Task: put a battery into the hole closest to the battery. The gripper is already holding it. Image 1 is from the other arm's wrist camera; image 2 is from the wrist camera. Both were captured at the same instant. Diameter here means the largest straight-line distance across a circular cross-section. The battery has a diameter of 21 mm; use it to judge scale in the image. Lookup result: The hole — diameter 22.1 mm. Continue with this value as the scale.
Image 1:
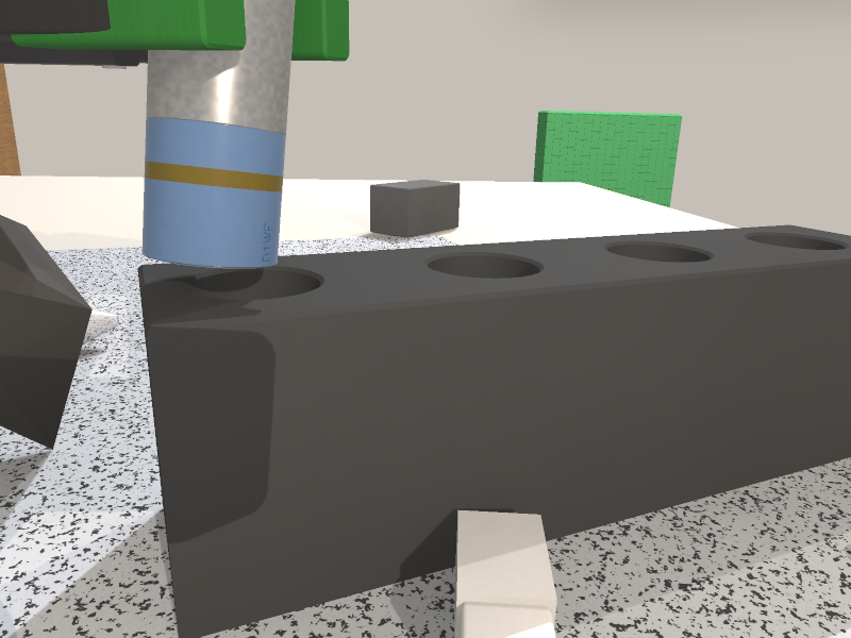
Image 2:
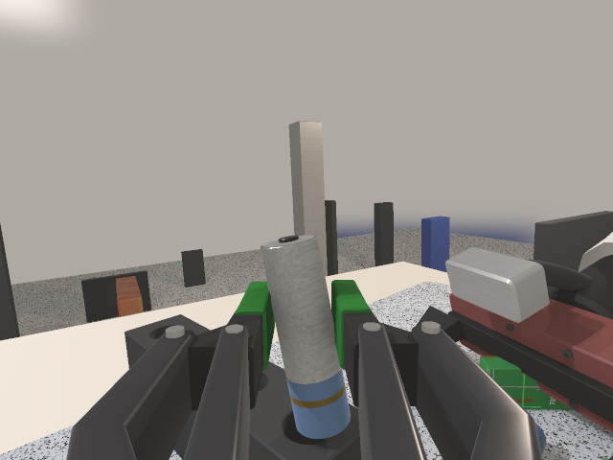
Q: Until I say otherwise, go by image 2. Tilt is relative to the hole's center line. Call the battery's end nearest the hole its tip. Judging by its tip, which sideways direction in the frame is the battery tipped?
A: Right

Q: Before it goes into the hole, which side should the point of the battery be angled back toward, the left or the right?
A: It should be angled back toward the left.

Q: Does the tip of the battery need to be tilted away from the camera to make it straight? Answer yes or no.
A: yes

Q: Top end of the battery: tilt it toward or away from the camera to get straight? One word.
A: toward

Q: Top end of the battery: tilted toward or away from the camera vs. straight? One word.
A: away

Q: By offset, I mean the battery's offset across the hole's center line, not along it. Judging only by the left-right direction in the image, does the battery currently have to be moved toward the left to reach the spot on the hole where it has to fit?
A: Yes

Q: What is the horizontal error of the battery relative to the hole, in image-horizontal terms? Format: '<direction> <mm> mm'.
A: right 5.0 mm

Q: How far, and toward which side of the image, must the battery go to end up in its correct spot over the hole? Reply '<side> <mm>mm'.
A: left 5.0mm

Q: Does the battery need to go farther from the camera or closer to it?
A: Farther from the camera, by 4.6 mm.

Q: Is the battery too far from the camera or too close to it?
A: Too close to the camera, by 4.6 mm.
